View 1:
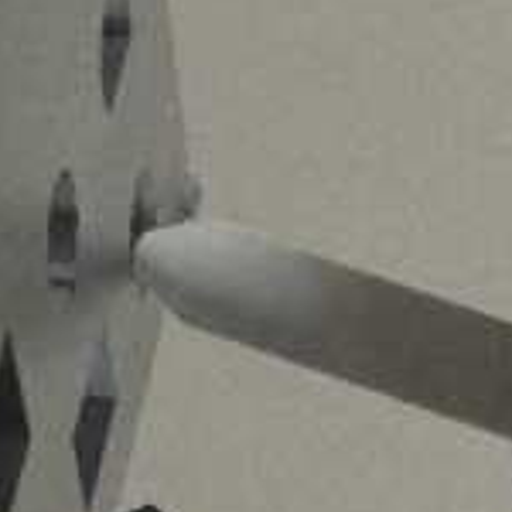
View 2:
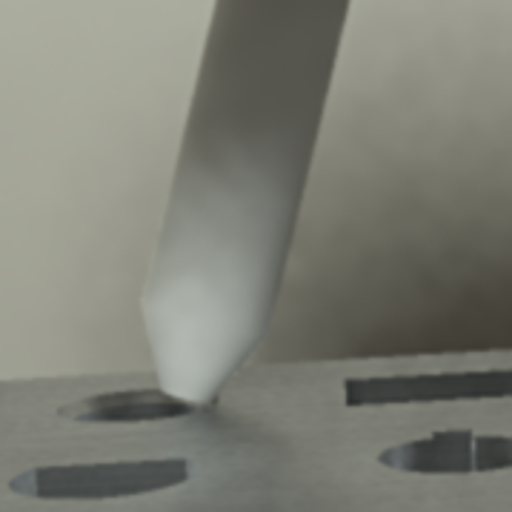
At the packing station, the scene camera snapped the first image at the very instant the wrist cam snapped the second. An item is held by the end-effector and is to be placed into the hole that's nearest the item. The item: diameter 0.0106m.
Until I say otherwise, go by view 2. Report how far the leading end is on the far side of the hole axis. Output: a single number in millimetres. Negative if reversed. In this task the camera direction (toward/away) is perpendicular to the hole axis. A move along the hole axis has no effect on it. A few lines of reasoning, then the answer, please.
View 2: leading end at (186, 396), hole at (138, 404)
View 1: leading end at (142, 251), hole at (143, 231)
Let g be the gap along the axis, d the offset away from view 2's camera, and s the offset to the right in view 2
s ≈ 3.9 mm
In view 2 it looks 0.4 mm out along the axis: 0.98 g + 0.19 d = 0.4
In view 1 it looks 1.9 mm across the axis (down is positive): 0.63 d + 0.78 s = 1.9
Solving: g = 0.8 mm, d = -1.8 mm
=> -1.8
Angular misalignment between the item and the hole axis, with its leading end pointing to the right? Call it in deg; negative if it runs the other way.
-17
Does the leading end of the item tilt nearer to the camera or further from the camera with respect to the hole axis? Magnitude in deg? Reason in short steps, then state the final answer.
If it were straight, the item would be seen about 79° from end-on
It's seen about 83° from end-on
Its rear end leans 83 - 79 = 4° further from the camera, so its leading end points nearer to the camera
=> nearer, 4 degrees
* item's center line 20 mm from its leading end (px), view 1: (332, 318)
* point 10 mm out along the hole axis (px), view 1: (245, 238)
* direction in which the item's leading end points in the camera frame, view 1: [-0.94, -0.32, 0.14]
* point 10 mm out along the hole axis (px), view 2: (130, 282)
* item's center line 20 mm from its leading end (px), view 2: (245, 153)
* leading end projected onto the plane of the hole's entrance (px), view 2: (187, 405)
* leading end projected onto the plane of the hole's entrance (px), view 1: (134, 250)
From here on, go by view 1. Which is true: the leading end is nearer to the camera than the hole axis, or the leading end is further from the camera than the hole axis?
nearer
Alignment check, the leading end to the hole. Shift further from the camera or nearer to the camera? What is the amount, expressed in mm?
further, 3.8 mm
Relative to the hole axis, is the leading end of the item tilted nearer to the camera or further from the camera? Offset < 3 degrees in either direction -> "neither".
further
